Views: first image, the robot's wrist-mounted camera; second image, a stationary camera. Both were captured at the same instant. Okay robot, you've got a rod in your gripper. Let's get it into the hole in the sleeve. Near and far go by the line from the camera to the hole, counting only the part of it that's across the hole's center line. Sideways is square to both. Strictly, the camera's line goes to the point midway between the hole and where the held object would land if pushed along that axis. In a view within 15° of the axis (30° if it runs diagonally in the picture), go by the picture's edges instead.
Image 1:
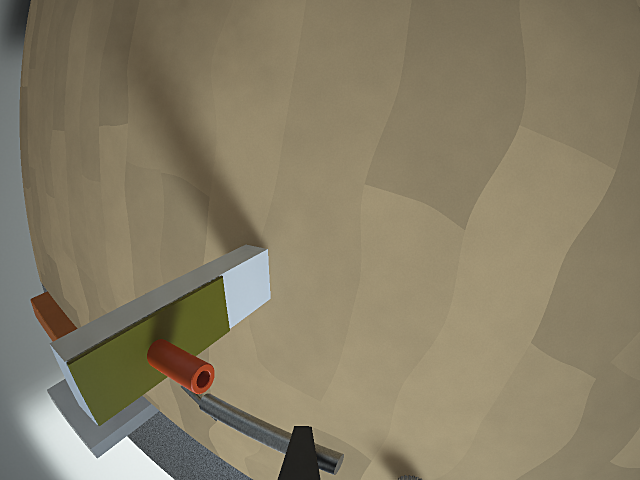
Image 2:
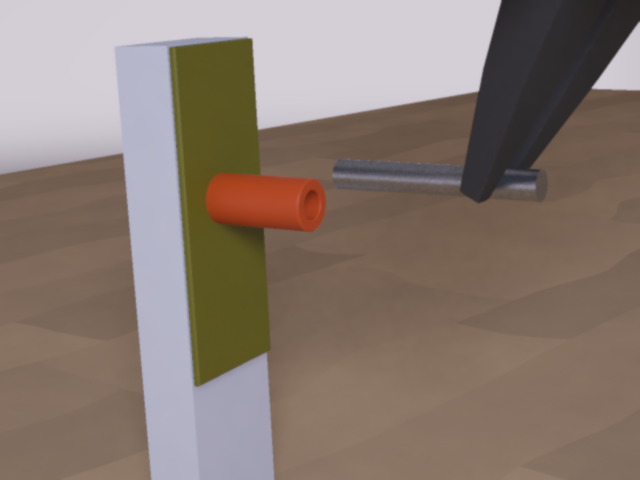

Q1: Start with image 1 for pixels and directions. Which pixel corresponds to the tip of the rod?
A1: (206, 402)

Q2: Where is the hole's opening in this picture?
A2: (203, 379)

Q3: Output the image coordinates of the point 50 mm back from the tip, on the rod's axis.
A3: (329, 460)

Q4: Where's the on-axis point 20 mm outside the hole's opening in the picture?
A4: (242, 399)

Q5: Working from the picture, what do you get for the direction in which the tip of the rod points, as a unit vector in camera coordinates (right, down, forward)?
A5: [-0.89, -0.15, 0.42]

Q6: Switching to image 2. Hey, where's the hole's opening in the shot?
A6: (312, 205)

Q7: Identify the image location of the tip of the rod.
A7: (340, 174)

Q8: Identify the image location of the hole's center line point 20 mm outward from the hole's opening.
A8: (380, 210)

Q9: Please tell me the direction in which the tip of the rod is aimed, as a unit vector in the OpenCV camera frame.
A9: [-0.84, -0.08, 0.53]

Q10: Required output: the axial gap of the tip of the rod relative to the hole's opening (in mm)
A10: 9.1 mm

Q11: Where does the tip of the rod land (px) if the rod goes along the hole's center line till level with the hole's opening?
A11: (309, 172)

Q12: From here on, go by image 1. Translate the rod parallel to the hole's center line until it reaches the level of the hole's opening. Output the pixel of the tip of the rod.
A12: (189, 392)

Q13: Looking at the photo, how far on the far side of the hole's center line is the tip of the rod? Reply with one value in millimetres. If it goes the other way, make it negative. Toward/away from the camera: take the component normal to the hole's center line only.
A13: -4.2

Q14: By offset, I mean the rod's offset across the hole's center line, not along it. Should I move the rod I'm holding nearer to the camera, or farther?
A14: I should move it farther.

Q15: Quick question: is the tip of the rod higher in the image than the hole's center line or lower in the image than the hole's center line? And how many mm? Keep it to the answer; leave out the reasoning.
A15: Lower, 7.6 mm

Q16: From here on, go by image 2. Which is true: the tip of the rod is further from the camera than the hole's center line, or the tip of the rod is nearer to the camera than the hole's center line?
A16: Nearer

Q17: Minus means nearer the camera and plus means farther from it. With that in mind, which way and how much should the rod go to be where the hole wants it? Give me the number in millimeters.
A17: +2.4 mm
